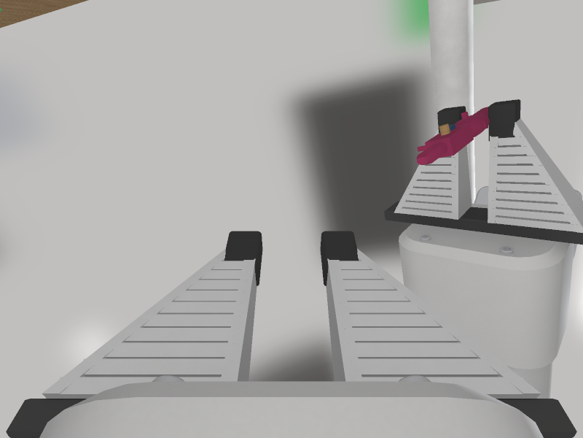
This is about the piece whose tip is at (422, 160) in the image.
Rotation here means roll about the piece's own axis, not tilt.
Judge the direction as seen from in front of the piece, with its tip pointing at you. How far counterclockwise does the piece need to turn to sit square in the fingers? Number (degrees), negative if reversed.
-10

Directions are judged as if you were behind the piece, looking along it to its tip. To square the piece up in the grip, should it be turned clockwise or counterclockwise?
Counterclockwise
